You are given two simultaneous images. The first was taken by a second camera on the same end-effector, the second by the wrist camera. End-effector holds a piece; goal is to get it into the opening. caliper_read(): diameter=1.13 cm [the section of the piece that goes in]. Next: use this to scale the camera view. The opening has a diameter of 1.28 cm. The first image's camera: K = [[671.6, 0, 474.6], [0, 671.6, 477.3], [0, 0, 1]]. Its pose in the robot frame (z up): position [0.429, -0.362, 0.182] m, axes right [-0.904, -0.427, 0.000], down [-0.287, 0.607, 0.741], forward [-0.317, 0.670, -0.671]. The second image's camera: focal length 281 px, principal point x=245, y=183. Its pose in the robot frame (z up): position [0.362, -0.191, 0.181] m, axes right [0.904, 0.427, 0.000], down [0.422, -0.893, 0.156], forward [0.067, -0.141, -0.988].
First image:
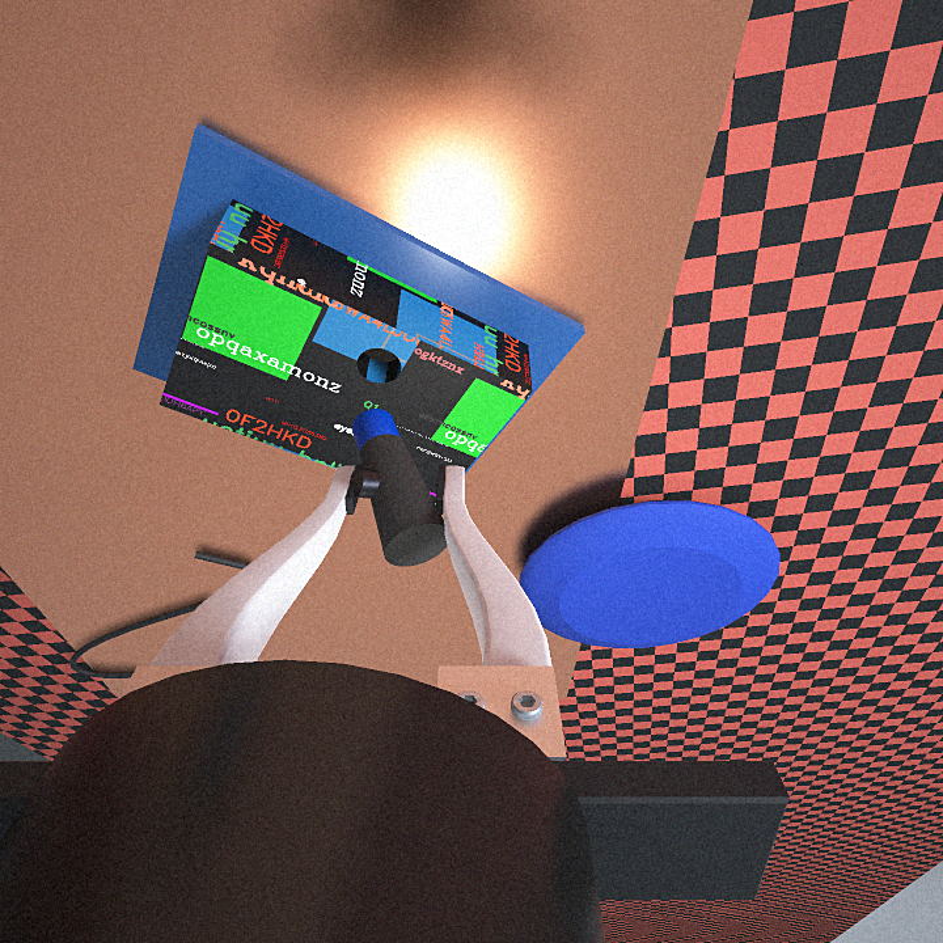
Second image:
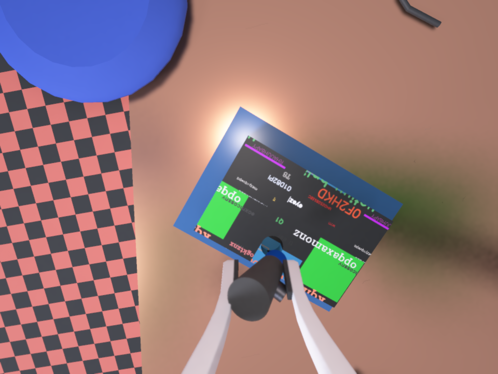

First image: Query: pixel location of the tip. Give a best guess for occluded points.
x=372, y=423

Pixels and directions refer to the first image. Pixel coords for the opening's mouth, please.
x=379, y=366

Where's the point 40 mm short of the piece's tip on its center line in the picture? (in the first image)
x=416, y=541

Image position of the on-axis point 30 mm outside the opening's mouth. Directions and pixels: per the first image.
x=368, y=438

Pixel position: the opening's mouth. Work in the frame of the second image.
x=272, y=246

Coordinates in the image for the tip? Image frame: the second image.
x=276, y=260

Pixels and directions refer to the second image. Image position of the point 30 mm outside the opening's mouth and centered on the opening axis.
x=278, y=270

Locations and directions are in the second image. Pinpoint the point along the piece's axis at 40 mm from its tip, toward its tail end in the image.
x=249, y=297

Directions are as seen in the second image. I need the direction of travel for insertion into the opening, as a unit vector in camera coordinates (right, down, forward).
[0.00, -0.16, 0.99]

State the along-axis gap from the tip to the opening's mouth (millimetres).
22 mm

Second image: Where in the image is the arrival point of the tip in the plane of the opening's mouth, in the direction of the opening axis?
x=271, y=243

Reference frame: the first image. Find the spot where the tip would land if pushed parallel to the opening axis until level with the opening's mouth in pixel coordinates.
x=380, y=370
